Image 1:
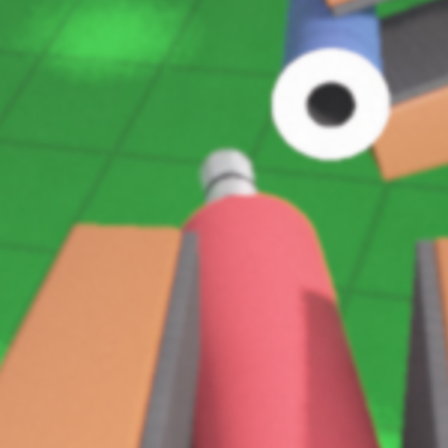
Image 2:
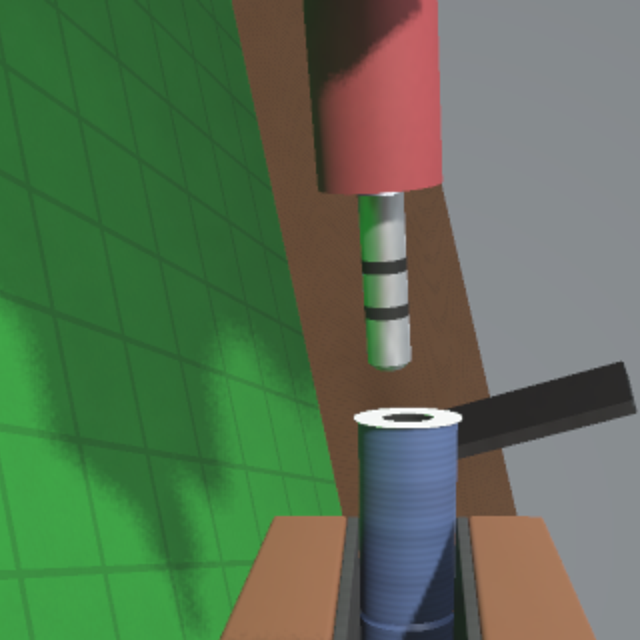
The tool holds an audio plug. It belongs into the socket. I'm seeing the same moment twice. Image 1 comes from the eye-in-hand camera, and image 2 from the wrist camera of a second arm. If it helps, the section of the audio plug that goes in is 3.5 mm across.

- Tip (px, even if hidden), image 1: (225, 170)
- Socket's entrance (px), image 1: (330, 104)
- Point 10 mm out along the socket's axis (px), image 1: (330, 162)
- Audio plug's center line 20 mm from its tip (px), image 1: (255, 308)
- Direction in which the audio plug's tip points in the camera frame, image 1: [-0.10, -0.49, 0.87]
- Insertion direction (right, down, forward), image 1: [0.06, -0.49, 0.87]
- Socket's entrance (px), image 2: (407, 417)
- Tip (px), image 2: (389, 366)
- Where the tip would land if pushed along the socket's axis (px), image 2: (389, 399)
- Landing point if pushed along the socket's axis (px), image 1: (227, 154)

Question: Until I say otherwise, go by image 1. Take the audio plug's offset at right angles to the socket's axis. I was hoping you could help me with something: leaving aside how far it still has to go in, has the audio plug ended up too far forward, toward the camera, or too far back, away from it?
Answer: back

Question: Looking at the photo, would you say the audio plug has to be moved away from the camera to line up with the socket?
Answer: No

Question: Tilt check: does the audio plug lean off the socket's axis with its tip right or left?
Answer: Left

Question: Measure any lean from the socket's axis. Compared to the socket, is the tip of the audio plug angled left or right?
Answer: Left.

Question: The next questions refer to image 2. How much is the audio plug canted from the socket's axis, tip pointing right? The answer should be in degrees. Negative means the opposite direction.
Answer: 3
